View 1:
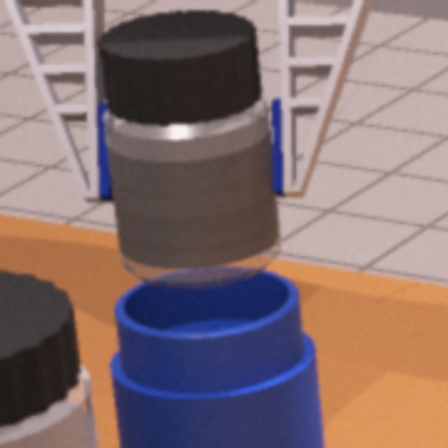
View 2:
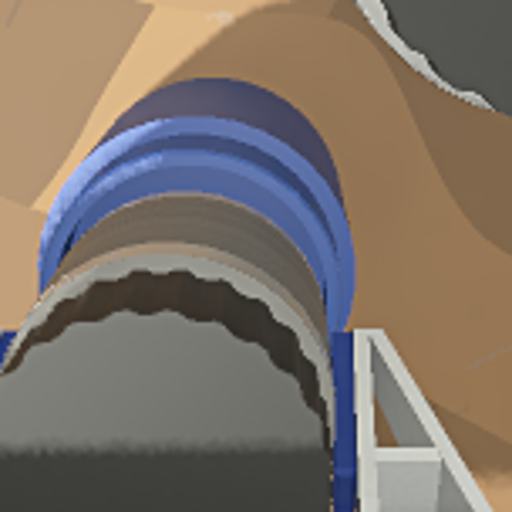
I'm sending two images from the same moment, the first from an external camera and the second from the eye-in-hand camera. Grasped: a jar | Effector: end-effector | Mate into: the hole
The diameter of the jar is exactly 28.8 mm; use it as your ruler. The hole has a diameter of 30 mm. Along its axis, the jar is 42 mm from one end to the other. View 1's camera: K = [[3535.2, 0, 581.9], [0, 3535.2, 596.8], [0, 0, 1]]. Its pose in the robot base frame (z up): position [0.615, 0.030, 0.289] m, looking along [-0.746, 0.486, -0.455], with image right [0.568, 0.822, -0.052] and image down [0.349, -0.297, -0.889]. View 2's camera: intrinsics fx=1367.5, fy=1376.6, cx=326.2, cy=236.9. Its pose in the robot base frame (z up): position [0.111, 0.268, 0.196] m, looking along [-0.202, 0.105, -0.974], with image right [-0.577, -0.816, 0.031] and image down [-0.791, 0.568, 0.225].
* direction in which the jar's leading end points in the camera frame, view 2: [-0.03, -0.23, 0.97]
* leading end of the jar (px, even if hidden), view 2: (188,323)
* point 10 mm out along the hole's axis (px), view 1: (201,247)
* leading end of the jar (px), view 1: (202,262)
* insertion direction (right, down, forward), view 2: [-0.03, -0.23, 0.97]
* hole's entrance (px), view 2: (191,300)
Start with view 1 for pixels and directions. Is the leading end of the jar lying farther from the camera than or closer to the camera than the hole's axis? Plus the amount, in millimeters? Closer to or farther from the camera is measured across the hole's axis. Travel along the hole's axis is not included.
1 mm farther
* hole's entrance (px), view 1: (206,299)
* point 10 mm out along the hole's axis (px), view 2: (184,327)
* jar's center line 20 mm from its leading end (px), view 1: (190,156)
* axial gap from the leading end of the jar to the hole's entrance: 7 mm
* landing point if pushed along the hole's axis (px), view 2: (192,304)
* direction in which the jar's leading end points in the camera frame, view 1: [0.05, 0.89, 0.46]
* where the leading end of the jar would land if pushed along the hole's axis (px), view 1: (206,298)
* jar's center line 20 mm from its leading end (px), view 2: (173,386)
